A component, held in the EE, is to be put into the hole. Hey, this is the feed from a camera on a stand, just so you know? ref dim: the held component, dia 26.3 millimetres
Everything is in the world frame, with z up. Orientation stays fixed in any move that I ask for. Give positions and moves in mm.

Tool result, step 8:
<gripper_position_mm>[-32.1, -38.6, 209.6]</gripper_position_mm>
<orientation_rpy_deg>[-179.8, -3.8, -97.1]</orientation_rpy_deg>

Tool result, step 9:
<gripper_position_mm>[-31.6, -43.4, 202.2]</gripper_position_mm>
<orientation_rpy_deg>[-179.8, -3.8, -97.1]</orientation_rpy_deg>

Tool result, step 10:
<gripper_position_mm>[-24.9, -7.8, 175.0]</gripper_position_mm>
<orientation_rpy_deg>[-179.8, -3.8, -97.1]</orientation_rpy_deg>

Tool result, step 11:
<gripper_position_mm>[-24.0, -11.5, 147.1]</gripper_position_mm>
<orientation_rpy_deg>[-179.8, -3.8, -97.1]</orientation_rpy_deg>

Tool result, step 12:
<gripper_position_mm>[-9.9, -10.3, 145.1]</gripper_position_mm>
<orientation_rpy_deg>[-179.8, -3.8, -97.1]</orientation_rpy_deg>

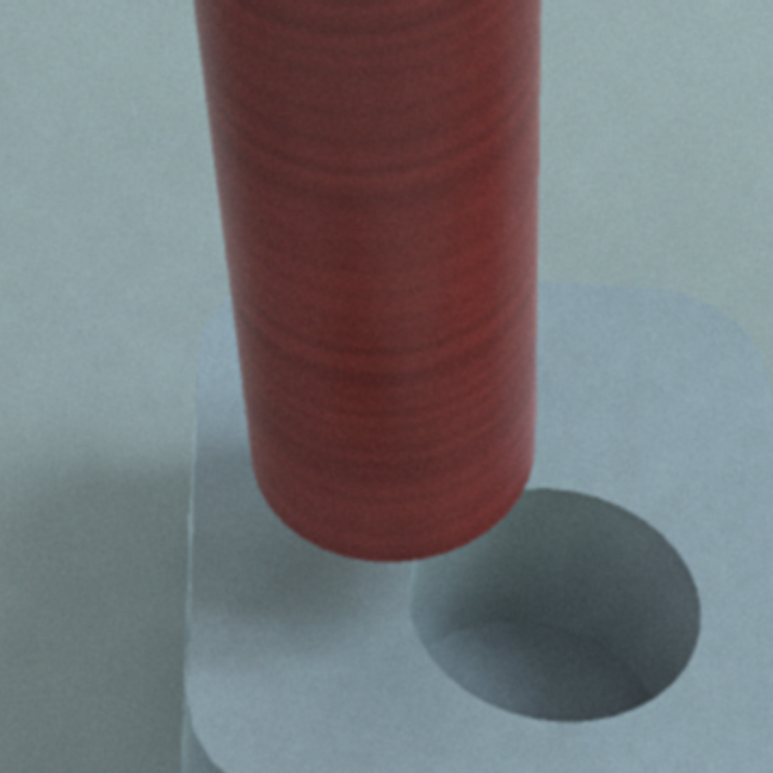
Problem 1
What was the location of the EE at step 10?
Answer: [-24.9, -7.8, 175.0]
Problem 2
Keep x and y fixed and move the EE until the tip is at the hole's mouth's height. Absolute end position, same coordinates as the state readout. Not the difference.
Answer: [-9.9, -10.3, 130.6]
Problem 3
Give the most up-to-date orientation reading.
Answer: [-179.8, -3.8, -97.1]
